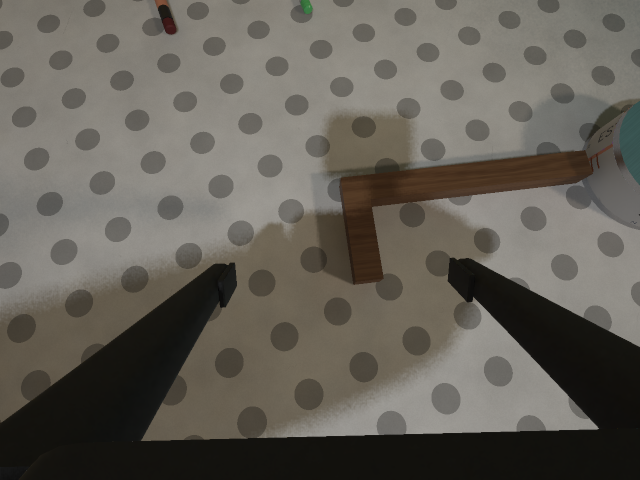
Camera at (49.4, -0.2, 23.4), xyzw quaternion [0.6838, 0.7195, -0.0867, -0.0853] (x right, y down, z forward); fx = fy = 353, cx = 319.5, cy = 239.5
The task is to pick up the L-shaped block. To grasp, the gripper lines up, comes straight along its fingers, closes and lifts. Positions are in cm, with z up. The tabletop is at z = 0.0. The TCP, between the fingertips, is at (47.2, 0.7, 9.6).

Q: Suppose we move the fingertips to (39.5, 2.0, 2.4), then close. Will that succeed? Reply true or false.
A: false

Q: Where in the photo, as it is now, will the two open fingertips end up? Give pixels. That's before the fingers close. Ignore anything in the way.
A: (294, 172) and (424, 169)

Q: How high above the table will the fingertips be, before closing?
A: 2.4 cm
